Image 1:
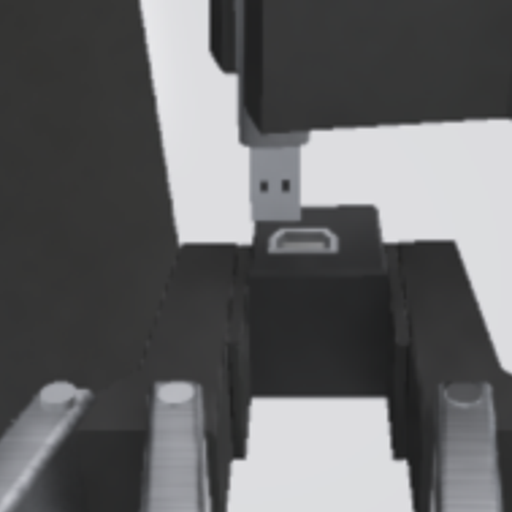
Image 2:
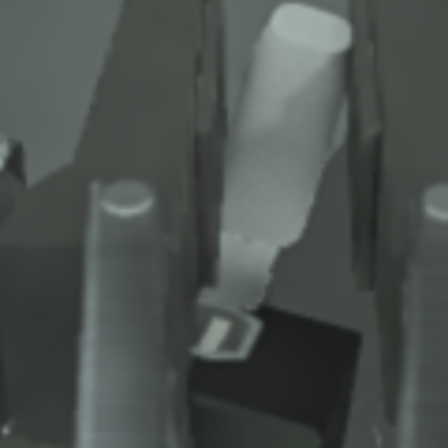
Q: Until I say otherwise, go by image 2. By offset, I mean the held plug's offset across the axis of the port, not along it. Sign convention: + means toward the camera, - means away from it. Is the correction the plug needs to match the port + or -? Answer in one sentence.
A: The correction is +.
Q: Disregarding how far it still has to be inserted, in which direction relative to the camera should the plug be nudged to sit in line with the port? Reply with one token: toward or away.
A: toward
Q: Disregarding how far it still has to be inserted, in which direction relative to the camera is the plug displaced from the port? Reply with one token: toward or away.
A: away
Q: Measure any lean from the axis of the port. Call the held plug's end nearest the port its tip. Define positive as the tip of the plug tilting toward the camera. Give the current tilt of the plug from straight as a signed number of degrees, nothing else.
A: -2
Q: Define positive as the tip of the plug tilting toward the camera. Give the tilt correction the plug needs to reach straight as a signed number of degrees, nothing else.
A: 2
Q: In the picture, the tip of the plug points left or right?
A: left
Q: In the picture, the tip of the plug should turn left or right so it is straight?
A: right
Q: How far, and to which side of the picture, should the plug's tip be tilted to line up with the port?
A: 8° to the right
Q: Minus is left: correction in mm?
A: -2 mm
